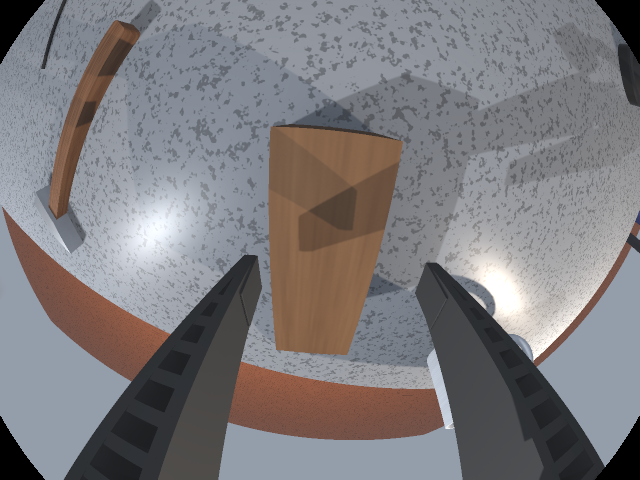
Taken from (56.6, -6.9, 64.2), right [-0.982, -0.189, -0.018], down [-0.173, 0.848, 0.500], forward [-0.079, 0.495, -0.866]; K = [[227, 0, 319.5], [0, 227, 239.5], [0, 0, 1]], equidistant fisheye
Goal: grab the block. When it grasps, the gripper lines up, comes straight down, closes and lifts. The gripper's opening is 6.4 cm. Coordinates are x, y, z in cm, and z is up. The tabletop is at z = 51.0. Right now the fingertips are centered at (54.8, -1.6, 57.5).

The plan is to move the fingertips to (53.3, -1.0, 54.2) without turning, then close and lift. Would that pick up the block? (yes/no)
no
